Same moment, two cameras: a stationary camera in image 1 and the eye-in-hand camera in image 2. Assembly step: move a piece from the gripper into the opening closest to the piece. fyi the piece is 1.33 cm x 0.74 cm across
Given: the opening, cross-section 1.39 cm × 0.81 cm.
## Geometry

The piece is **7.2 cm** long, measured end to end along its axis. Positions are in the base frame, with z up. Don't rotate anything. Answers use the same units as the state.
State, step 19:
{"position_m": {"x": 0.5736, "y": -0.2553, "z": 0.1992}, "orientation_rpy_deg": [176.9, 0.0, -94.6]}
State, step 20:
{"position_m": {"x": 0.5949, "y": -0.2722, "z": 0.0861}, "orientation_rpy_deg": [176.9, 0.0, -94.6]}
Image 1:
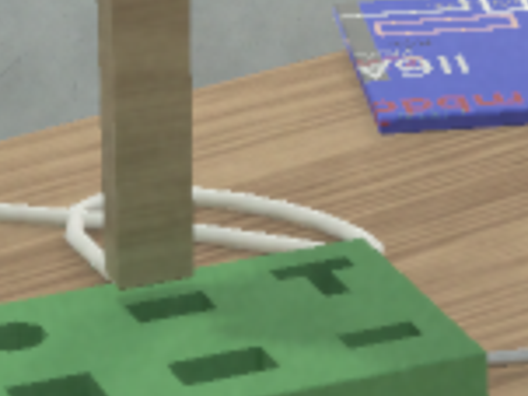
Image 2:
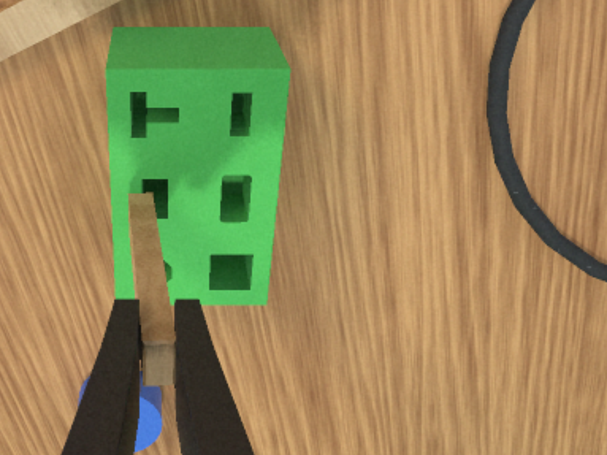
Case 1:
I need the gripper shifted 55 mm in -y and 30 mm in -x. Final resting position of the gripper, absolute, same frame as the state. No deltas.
{"x": 0.5649, "y": -0.3272, "z": 0.0861}
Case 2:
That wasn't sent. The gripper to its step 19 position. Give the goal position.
{"x": 0.5736, "y": -0.2553, "z": 0.1992}
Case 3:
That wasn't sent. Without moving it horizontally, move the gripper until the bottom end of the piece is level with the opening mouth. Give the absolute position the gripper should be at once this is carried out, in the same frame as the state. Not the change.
{"x": 0.5949, "y": -0.2722, "z": 0.0820}
